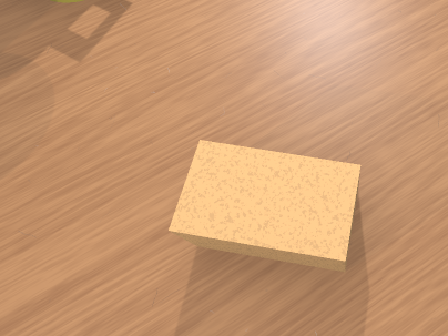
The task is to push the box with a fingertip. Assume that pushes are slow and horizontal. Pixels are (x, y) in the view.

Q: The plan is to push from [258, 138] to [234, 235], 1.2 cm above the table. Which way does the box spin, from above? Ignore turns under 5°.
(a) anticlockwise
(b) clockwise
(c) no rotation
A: a
